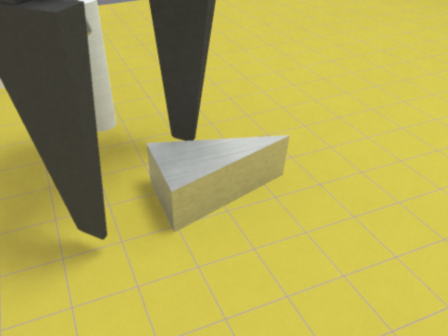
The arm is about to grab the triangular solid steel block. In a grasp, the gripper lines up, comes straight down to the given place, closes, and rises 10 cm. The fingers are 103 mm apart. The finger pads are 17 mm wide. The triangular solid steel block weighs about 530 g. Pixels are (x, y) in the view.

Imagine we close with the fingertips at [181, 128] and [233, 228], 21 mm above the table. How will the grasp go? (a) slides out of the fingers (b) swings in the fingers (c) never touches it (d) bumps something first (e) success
e
